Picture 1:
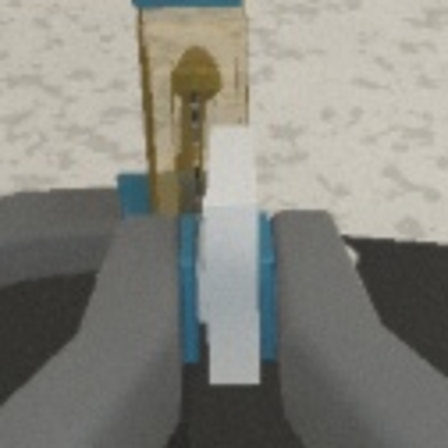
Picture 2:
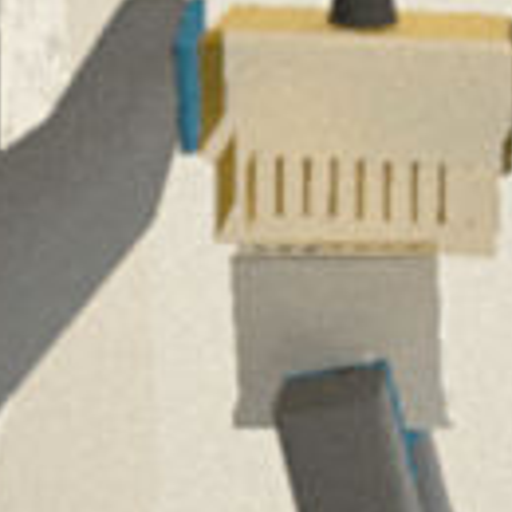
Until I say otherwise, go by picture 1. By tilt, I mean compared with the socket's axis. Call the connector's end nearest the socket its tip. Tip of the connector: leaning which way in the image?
Right
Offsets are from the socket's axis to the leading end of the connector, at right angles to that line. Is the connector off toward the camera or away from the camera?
away from the camera
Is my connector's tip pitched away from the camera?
Yes.
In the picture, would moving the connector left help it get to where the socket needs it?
Yes
